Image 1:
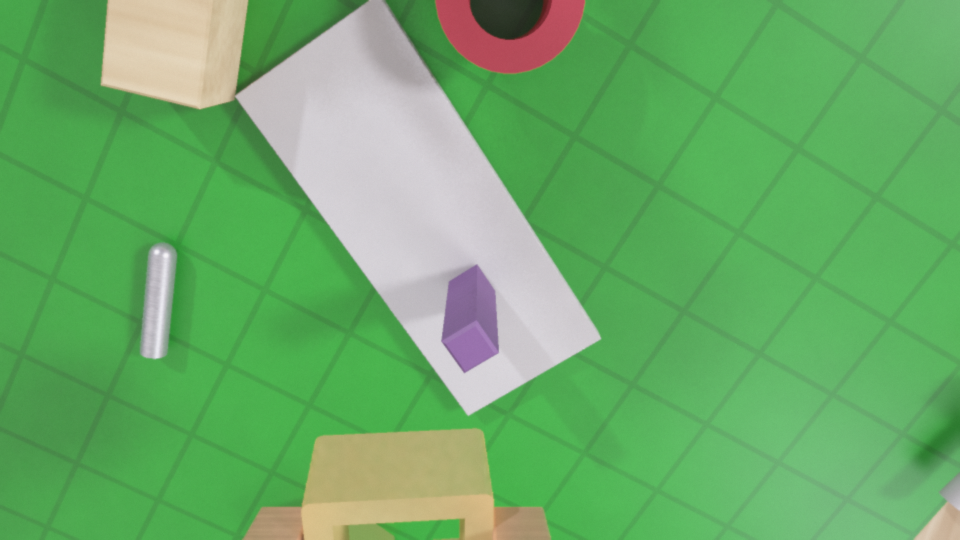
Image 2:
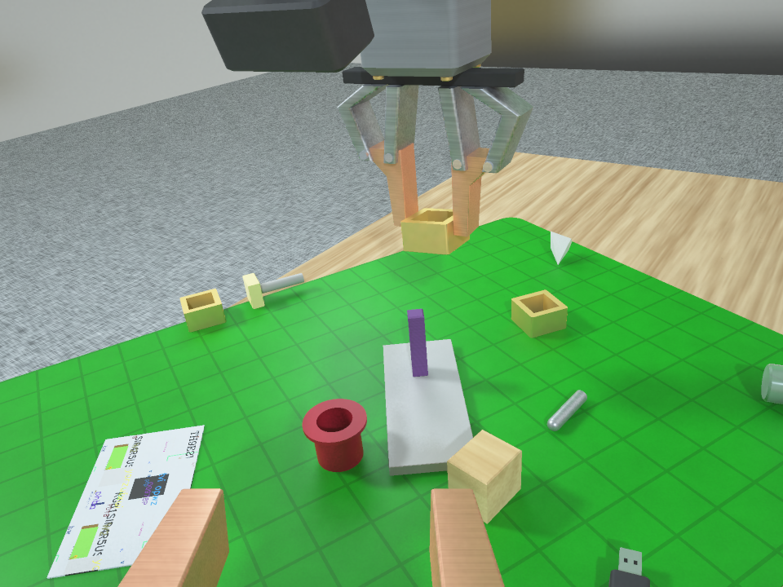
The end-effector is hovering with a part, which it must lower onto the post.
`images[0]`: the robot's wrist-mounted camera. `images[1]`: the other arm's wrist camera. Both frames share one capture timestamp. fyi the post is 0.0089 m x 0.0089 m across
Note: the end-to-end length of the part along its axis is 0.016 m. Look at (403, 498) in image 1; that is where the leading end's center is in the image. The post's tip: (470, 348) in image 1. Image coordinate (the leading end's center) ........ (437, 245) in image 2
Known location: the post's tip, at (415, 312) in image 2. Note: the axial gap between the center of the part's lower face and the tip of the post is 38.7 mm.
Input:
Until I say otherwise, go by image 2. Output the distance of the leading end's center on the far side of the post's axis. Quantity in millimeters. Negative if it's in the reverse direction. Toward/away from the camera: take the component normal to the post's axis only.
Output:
3

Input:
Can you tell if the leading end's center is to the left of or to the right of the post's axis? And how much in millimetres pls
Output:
14 mm right

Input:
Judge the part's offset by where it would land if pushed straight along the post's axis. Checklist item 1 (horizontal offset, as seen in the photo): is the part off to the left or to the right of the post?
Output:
Right

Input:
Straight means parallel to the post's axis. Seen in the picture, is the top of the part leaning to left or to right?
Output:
left

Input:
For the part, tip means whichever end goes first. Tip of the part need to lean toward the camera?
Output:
No

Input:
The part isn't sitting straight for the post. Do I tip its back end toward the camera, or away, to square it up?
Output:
Toward

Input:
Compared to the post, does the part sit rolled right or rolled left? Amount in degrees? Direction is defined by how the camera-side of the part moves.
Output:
33° left
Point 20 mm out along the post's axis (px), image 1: (468, 392)
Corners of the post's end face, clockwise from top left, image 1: (445, 343), (475, 326), (494, 353), (465, 370)
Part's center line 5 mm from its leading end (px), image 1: (402, 519)
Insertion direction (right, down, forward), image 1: [0.00, -0.31, 0.95]
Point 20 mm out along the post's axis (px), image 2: (413, 280)
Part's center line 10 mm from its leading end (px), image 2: (435, 226)
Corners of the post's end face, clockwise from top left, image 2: (408, 309), (421, 308), (422, 315), (409, 316)
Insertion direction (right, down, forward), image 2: [0.08, 0.87, 0.49]
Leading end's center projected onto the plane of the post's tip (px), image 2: (440, 308)
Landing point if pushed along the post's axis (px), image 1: (421, 389)
